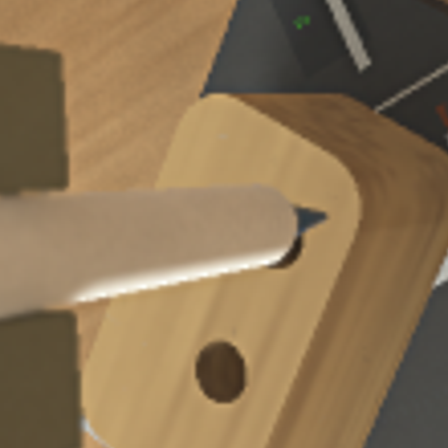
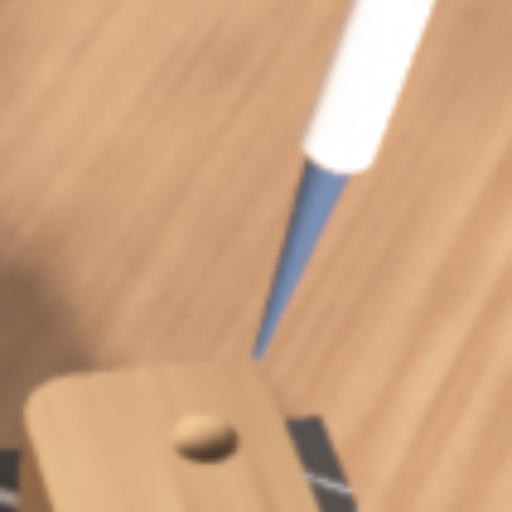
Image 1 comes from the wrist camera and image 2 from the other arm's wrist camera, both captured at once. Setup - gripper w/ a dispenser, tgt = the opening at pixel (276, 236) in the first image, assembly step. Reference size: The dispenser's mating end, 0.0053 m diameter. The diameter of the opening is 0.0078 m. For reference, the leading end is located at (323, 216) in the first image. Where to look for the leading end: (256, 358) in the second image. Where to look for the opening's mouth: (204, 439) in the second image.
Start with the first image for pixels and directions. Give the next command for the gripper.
Tilt the dispenser's rear end 18.0 deg away from the viewer, pivoting on its leading end. Move the dispenser 2 mm toward the bottom of the picture and 10 mm away from the viewer. Then slide it straight in.
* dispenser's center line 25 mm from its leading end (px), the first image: (261, 224)
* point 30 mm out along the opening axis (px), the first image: (118, 256)
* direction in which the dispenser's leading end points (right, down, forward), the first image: [0.34, 0.04, 0.94]
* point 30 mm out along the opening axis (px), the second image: (236, 226)
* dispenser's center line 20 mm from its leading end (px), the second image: (315, 199)
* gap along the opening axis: 5 mm
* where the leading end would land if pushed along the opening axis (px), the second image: (251, 389)
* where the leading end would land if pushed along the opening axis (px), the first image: (345, 213)

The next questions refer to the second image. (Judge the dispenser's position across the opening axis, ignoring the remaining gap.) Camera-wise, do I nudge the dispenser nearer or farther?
nearer

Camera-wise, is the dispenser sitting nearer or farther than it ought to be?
farther
